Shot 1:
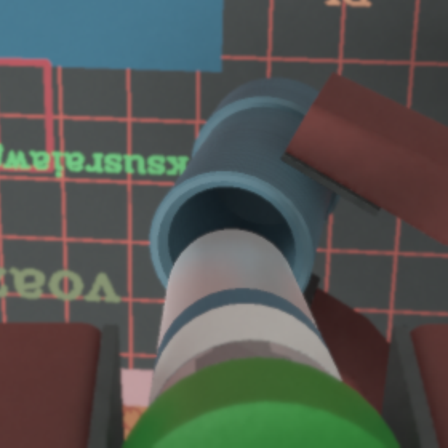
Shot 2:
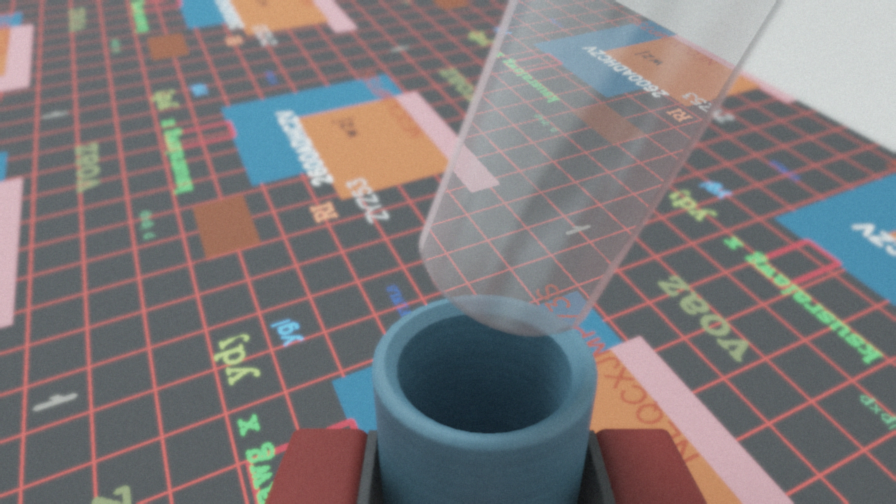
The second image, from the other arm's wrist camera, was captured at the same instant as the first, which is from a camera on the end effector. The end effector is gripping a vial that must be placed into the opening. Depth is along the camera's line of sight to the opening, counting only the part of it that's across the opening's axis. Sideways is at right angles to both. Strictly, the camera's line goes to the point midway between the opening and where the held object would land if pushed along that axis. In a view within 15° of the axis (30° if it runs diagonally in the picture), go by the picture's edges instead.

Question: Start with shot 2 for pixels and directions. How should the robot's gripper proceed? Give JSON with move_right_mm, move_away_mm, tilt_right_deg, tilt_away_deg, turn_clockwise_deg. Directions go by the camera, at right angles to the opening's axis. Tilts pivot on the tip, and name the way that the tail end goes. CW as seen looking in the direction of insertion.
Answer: {"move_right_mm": -1.3, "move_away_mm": 2.1, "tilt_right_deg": -19, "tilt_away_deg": 3, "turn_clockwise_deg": 0}
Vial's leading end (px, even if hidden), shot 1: (231, 292)
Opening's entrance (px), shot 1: (229, 251)
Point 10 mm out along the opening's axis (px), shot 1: (213, 285)
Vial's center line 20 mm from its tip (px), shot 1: (237, 337)
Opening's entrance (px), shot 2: (484, 357)
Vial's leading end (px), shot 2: (502, 276)
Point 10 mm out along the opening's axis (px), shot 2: (487, 273)
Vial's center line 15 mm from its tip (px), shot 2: (578, 123)
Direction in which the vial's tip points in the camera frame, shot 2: [-0.32, 0.77, 0.56]
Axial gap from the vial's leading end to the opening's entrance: 11 mm
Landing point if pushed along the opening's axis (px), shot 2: (496, 373)
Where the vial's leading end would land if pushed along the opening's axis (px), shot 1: (247, 253)
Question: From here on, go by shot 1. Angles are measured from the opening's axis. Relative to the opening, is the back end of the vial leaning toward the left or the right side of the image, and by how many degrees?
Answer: Toward the right side, 6 degrees
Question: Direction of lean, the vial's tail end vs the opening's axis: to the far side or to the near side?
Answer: Near side
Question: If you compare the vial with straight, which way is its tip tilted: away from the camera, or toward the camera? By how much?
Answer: Away from the camera, 18 degrees
